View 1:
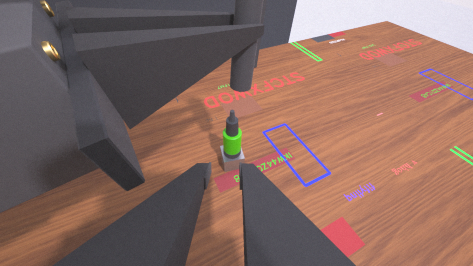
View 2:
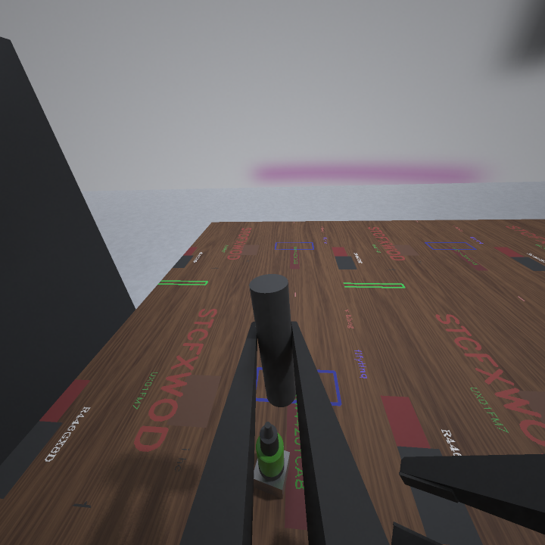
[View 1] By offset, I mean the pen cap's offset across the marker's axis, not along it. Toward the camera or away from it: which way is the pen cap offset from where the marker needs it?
Toward
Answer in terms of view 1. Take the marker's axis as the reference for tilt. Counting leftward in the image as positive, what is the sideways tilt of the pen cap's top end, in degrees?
-3°
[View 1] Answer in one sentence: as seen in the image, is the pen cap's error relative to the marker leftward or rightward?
Its error is rightward.
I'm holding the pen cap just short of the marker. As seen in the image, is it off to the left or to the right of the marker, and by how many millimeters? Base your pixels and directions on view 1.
To the right, 5 mm
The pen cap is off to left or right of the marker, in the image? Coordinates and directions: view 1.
Right
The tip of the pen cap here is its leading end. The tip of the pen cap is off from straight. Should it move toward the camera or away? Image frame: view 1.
away
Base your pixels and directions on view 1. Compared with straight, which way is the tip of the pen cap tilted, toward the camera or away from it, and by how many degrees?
Toward the camera, 6°
